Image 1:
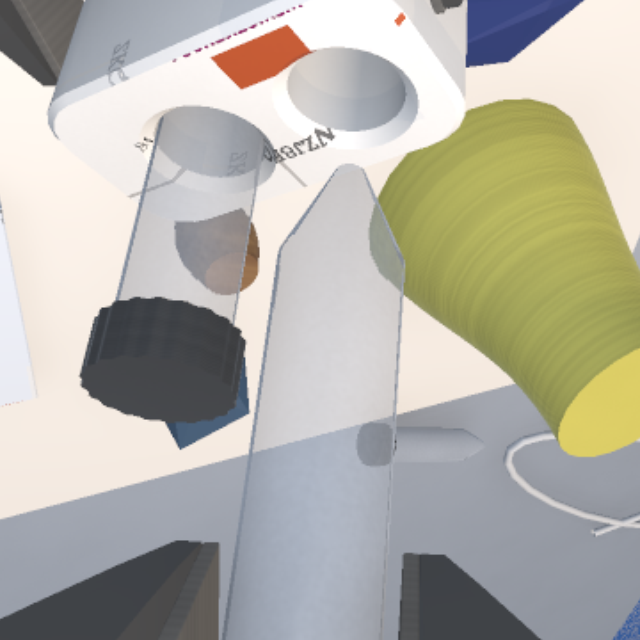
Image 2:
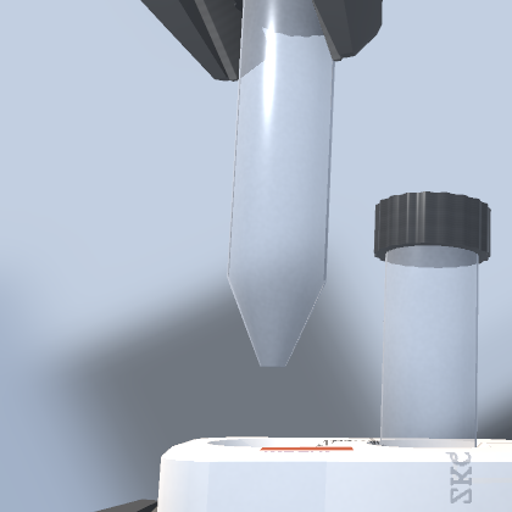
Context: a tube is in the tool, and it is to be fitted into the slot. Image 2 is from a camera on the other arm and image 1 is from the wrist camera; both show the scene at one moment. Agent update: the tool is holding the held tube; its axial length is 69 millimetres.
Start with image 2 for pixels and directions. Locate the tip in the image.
[273, 366]
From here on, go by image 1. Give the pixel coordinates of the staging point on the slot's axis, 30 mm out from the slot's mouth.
[324, 290]
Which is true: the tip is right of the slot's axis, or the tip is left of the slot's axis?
right
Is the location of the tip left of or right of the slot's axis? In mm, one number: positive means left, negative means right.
-2
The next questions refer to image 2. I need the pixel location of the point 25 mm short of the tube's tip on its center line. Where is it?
[280, 212]
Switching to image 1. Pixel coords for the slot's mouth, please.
[345, 101]
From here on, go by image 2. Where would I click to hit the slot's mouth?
[275, 442]
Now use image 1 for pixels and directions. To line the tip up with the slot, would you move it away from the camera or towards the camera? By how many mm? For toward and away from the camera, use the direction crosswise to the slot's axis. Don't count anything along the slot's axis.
0 mm
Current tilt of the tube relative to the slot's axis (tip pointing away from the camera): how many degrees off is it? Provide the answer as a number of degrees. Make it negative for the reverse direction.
0
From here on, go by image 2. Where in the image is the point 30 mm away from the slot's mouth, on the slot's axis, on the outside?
[284, 251]
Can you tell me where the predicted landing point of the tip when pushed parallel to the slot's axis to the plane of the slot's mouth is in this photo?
[269, 441]
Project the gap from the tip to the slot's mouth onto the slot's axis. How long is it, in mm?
12 mm
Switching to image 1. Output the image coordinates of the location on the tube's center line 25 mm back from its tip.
[333, 343]
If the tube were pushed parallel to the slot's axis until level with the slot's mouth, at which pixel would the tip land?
[357, 105]
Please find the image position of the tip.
[350, 173]
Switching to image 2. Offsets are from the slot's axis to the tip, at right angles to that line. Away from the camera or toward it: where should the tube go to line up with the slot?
Toward it
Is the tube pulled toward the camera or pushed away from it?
pushed
